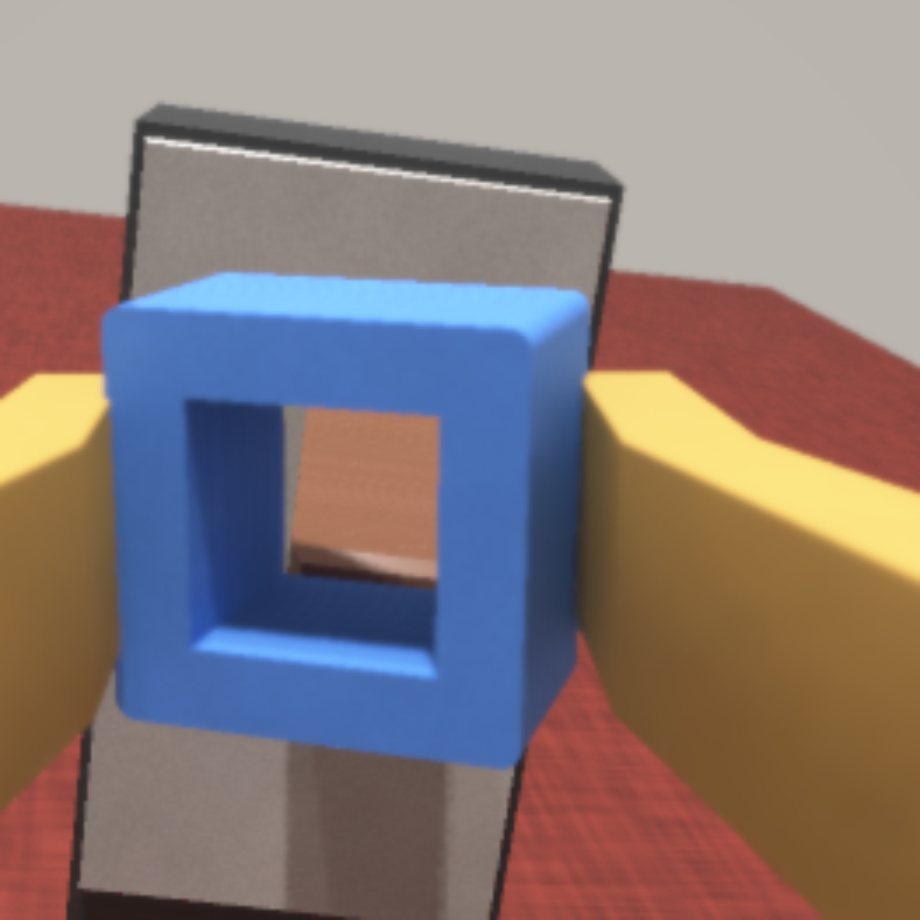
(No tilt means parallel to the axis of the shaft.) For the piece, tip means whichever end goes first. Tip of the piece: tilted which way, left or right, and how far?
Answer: 19° to the right
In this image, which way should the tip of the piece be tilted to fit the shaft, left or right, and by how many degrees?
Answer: Left, 19 degrees
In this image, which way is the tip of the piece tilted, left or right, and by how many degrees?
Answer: Right, 19 degrees
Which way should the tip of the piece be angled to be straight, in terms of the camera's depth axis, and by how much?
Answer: Toward the camera, 3°
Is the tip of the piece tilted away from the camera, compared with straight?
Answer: Yes
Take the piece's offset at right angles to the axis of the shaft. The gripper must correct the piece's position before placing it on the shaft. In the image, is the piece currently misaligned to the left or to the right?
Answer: To the right
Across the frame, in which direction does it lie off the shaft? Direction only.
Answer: right
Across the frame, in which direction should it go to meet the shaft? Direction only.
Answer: left
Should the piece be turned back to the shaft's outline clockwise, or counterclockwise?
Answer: clockwise
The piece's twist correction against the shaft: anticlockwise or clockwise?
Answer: The twist correction is clockwise.
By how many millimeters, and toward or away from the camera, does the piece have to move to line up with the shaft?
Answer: 20.0 mm away from the camera.
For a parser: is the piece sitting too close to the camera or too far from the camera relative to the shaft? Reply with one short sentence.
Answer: It is too close to the camera.
